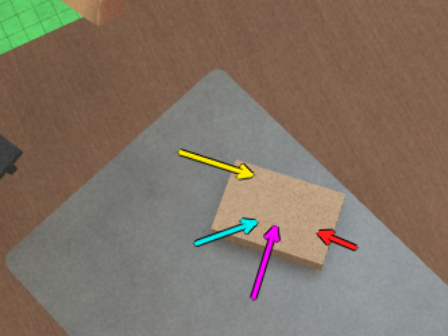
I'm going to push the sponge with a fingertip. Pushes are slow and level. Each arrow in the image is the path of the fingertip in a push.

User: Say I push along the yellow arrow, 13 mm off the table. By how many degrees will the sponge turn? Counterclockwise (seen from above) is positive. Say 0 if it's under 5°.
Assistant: -10

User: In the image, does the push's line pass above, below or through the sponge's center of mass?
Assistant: Above it

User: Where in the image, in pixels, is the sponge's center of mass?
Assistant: (279, 215)

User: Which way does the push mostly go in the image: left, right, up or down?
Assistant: right

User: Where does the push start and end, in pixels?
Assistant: From (180, 152) to (250, 174)
